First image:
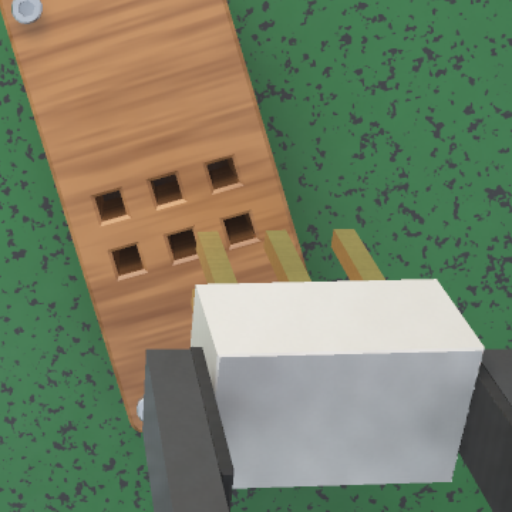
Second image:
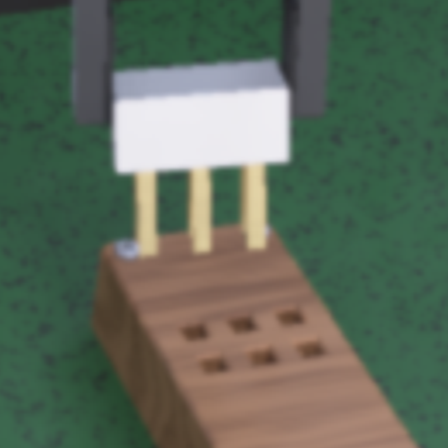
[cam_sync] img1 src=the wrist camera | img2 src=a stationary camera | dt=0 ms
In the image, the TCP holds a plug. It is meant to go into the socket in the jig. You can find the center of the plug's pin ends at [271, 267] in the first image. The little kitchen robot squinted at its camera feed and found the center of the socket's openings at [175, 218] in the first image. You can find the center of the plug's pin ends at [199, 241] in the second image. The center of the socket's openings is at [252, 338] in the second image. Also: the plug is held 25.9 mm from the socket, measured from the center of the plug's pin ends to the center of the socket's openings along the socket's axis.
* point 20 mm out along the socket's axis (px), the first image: [180, 242]
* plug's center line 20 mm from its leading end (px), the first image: [304, 341]
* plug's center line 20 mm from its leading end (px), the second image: [197, 156]
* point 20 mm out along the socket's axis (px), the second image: [265, 271]
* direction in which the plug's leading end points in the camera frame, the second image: [0.10, 0.90, 0.42]
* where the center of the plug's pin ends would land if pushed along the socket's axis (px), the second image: [184, 329]
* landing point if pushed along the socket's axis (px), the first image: [251, 232]
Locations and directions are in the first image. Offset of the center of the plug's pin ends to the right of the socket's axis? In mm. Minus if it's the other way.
15.6
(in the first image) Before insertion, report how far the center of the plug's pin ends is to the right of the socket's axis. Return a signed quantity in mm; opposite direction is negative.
15.6
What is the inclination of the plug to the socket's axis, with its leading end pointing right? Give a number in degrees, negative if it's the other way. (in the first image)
-7
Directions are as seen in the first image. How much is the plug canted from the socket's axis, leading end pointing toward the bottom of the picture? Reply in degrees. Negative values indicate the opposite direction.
-19
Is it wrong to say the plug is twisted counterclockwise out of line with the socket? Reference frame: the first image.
Yes
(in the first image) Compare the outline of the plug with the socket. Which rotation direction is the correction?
Counterclockwise
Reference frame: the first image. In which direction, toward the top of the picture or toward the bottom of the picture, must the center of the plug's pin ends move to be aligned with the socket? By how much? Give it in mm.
2.6 mm up
